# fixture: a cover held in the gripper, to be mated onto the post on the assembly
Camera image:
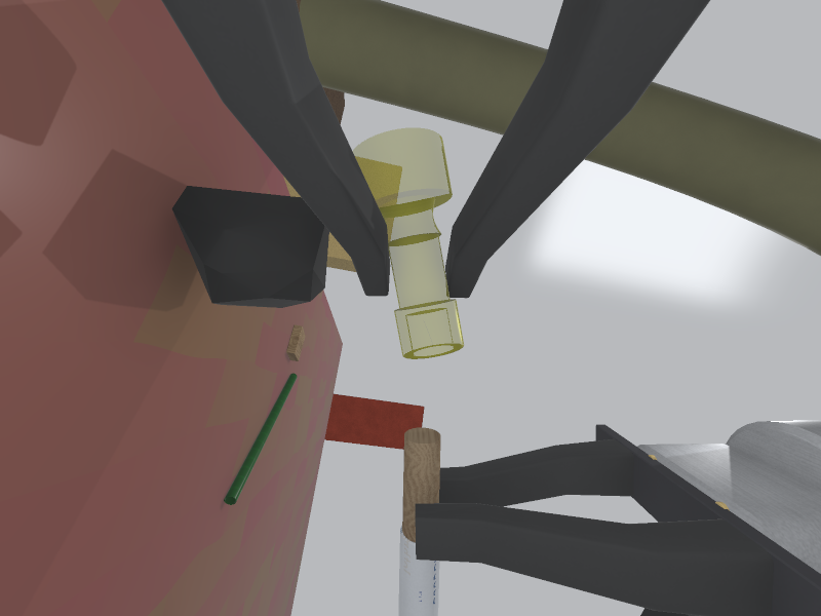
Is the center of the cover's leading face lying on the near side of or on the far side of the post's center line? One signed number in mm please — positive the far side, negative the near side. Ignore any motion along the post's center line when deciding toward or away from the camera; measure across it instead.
-5
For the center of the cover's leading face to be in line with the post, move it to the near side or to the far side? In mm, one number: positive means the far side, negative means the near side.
5
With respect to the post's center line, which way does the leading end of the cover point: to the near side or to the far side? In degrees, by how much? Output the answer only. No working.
Far side, 1°
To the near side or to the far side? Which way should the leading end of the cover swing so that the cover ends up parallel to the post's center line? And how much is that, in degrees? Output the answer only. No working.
Near side, 1°
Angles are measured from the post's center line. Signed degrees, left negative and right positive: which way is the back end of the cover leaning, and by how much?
-12°
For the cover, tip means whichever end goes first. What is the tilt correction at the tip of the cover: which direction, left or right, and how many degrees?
Left, 12°
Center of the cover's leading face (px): (433, 350)
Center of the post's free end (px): (422, 435)
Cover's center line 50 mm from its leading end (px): (409, 222)
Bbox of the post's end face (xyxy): [404, 427, 440, 443]
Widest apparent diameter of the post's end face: 36 px
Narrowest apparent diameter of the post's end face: 16 px
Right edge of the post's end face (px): (440, 436)
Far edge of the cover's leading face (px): (432, 344)
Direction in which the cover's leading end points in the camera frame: [0.18, 0.98, 0.06]
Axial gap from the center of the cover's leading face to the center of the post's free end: 36 mm
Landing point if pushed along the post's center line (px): (430, 441)
